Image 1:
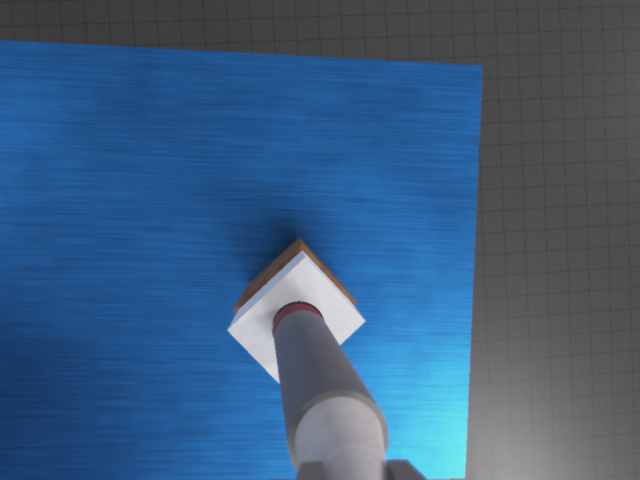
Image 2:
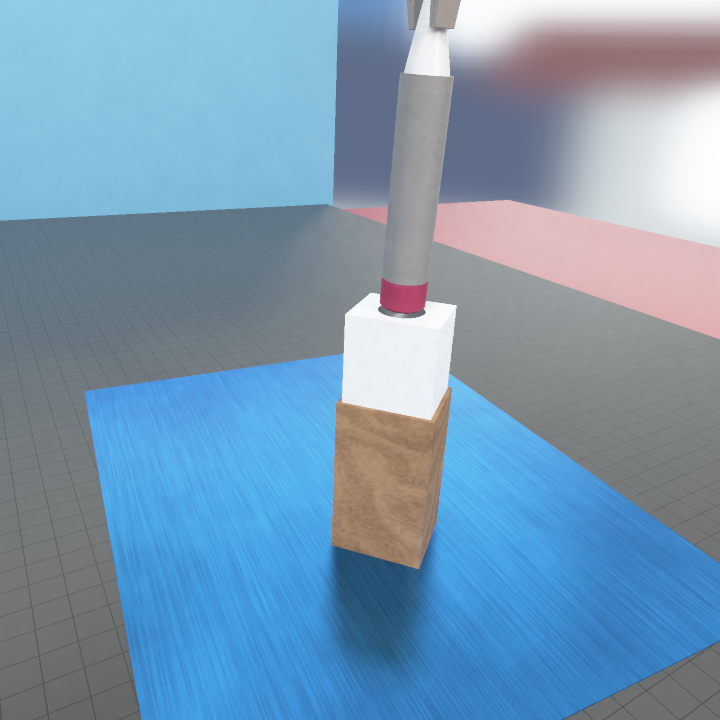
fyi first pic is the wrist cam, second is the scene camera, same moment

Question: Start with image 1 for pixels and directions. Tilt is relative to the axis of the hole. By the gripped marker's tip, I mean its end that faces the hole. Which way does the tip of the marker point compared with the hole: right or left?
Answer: Left
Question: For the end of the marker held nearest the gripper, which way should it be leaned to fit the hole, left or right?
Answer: left
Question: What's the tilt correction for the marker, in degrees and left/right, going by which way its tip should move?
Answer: 4° right
